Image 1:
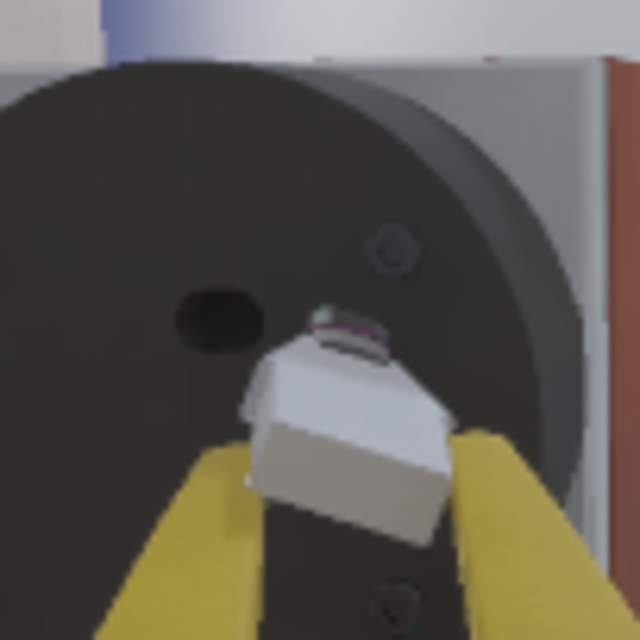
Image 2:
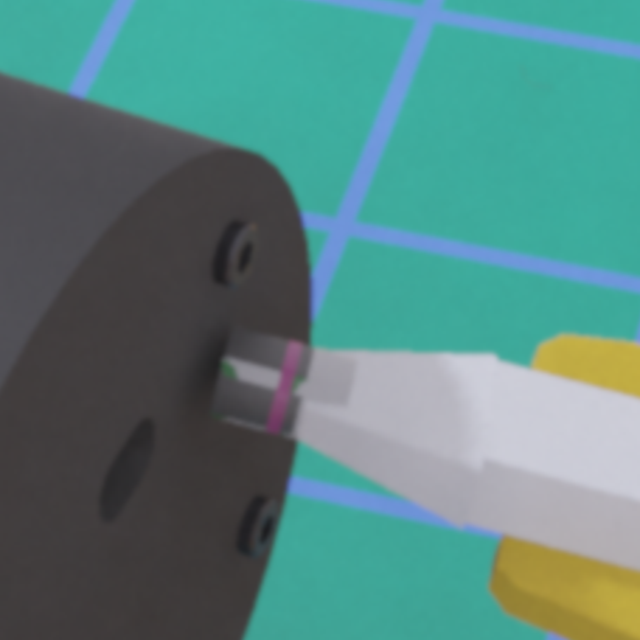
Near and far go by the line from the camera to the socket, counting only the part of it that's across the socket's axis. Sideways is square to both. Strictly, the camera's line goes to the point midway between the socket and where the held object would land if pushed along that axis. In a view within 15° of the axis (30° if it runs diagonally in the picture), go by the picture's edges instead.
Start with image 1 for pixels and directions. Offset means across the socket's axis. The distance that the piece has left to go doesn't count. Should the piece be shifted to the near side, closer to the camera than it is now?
No
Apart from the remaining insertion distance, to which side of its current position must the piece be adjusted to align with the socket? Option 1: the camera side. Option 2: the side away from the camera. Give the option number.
2
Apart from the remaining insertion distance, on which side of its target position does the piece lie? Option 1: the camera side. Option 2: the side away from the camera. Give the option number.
1
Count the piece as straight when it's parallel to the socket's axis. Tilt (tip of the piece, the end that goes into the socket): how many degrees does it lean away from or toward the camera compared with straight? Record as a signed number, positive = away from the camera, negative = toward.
8.9°
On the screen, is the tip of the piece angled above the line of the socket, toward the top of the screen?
Yes
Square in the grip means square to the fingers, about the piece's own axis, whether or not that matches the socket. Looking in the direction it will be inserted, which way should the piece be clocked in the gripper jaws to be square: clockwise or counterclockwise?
Counterclockwise
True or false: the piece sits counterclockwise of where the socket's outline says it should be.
False.
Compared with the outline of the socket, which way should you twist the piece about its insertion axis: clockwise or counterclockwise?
Twist it counterclockwise.
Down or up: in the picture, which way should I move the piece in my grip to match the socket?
up
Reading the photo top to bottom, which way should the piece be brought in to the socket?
Toward the top
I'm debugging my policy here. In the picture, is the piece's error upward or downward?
Downward
